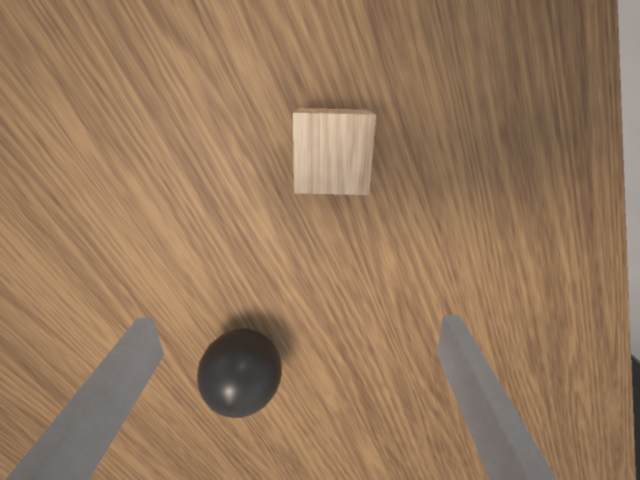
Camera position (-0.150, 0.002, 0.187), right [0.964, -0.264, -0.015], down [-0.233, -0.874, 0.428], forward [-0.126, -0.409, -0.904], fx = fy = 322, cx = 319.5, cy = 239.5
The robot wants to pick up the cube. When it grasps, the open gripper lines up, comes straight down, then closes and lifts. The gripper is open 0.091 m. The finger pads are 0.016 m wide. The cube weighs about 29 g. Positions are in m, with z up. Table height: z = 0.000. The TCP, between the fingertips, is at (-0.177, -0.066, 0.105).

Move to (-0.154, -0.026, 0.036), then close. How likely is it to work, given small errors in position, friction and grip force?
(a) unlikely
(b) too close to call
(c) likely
b

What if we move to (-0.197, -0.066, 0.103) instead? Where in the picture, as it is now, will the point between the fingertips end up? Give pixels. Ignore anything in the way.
(242, 340)

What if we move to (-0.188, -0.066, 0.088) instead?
(272, 307)

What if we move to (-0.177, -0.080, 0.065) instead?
(313, 294)

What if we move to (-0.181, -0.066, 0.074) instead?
(295, 283)

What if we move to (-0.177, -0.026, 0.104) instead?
(255, 223)

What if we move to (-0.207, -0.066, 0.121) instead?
(197, 389)

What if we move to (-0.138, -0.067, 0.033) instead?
(380, 223)

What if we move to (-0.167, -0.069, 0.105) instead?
(329, 334)
